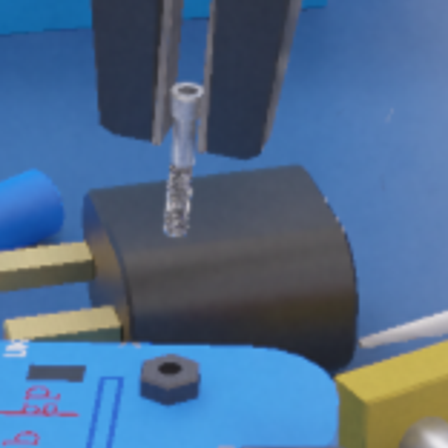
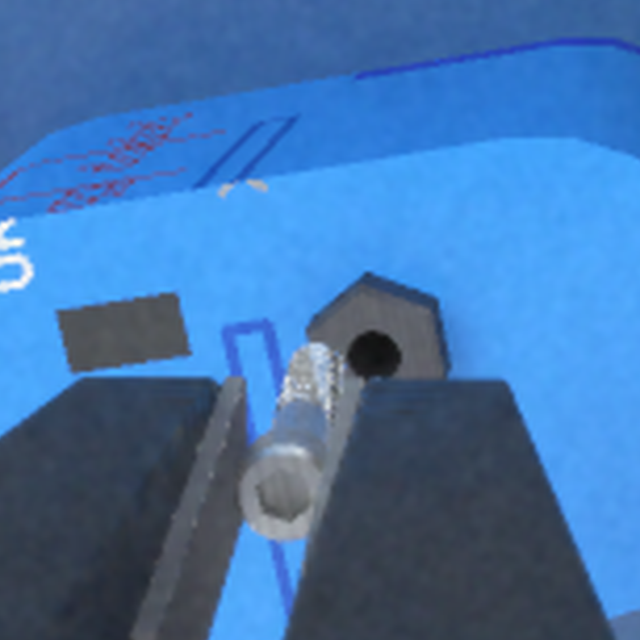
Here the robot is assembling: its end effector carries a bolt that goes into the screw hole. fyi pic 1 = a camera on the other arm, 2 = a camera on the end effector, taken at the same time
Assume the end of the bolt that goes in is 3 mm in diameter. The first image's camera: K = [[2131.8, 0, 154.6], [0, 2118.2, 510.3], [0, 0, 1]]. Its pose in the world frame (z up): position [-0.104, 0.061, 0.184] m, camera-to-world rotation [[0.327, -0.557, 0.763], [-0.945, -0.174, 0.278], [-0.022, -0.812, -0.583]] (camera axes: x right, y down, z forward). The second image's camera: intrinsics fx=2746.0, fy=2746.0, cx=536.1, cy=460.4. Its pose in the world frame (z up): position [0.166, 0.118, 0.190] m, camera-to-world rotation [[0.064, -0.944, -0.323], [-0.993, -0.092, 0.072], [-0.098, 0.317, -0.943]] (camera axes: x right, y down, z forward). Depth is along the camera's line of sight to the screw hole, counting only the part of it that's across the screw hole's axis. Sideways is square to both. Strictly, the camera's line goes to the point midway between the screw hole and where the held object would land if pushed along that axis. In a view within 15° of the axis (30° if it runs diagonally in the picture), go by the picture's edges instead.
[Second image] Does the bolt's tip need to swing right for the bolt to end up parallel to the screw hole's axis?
Yes
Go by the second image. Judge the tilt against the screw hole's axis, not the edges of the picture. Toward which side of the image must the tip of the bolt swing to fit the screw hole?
Right
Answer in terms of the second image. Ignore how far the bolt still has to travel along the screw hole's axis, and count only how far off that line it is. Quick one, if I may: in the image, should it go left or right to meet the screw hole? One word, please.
right
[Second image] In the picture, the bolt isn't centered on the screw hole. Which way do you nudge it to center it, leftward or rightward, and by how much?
Rightward, 2.4 mm
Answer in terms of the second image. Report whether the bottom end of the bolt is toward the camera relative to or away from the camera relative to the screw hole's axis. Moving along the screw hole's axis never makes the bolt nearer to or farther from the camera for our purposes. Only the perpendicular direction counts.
Toward
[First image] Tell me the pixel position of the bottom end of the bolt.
x=175, y=231
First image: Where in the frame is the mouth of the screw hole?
x=169, y=368
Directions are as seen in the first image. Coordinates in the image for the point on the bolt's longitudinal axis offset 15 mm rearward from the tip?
x=184, y=125
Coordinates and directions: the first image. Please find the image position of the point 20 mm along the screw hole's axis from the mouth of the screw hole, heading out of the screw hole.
x=166, y=233
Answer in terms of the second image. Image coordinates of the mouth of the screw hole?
x=374, y=357
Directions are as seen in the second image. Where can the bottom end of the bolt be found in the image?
x=317, y=368
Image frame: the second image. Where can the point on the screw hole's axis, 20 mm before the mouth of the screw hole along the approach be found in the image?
x=314, y=465
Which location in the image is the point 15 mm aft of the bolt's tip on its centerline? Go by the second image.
x=293, y=461
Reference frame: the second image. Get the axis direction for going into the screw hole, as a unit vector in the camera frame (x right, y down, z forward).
[0.10, -0.32, 0.94]
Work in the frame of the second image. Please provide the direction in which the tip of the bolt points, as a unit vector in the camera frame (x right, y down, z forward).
[0.00, -0.32, 0.95]
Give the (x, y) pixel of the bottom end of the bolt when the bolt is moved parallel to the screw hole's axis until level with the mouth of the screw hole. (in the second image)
x=370, y=281
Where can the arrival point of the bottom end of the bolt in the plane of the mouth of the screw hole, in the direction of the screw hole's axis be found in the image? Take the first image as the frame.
x=177, y=350
